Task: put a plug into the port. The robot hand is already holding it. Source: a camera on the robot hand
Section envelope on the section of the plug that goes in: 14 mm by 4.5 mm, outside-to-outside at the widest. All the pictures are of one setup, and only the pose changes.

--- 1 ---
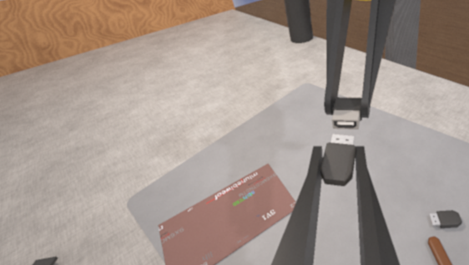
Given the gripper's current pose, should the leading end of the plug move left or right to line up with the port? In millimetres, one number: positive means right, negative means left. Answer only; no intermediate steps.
-0.4
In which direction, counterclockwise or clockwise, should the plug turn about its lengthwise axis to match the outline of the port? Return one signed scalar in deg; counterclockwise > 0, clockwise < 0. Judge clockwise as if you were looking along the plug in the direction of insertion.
5
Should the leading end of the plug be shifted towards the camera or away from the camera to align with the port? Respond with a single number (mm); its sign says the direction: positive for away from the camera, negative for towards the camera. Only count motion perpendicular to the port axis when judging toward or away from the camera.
-1.5
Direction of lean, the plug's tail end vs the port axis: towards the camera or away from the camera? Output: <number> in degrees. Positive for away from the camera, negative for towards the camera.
0

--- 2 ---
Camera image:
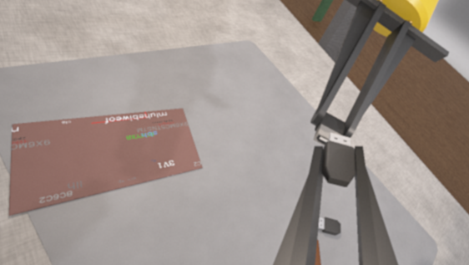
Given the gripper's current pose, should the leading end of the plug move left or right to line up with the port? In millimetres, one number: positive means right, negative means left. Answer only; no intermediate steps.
-8.2
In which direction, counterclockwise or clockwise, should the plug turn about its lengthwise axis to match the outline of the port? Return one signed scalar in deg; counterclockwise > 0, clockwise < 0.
-9
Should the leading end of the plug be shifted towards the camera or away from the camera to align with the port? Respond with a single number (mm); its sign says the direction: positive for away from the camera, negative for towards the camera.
21.4
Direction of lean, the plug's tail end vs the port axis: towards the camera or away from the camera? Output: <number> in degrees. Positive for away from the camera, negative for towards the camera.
-2
